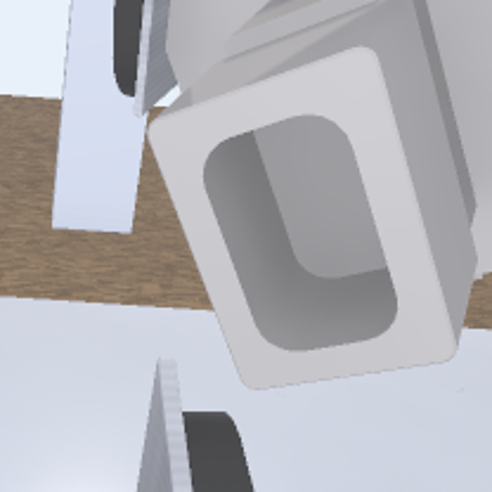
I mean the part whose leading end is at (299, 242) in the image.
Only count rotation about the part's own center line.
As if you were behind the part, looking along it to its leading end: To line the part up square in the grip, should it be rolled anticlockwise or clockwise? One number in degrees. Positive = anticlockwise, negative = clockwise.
+29
